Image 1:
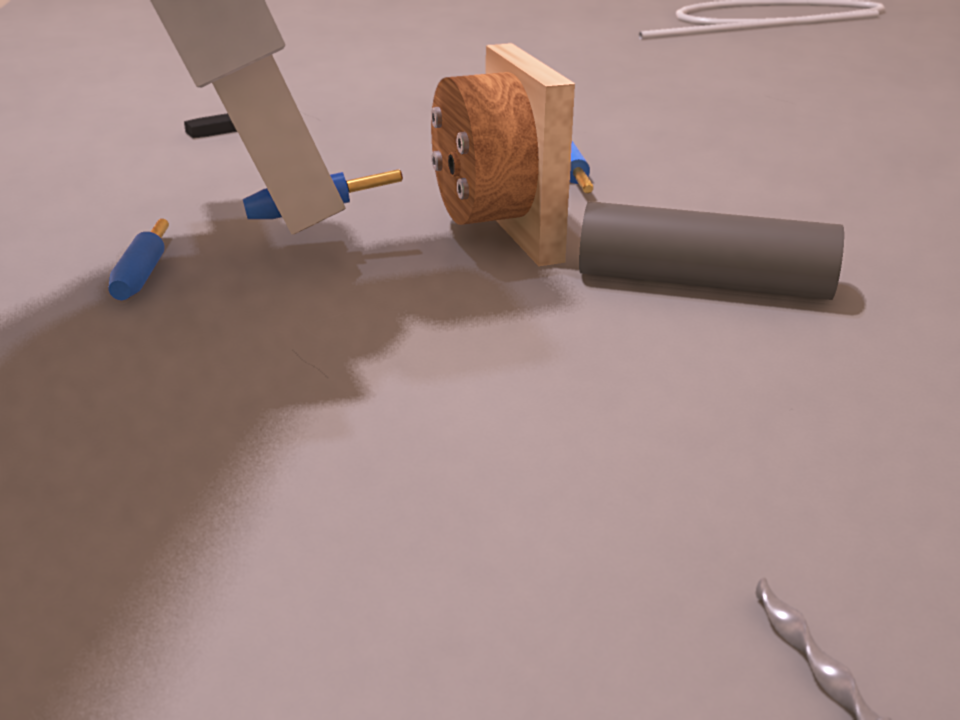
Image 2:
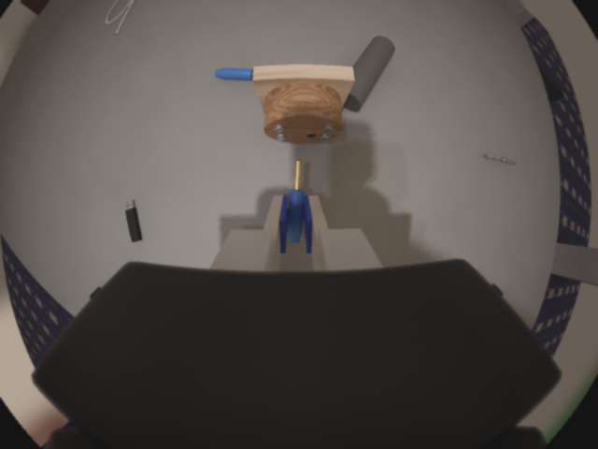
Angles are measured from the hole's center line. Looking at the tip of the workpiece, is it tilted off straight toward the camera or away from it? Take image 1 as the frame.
Toward

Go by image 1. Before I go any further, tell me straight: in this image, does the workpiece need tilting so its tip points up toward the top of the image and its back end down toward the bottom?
No

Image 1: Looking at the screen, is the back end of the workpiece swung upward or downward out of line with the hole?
downward

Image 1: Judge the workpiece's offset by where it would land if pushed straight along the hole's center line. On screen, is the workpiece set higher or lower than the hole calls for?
lower

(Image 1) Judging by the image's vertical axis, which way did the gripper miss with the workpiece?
Down

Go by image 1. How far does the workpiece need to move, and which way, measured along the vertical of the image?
1.6 mm toward the top

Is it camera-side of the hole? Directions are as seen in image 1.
No.

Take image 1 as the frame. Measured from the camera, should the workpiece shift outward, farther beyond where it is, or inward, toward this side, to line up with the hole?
Inward

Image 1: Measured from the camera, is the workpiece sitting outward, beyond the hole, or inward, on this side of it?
Outward
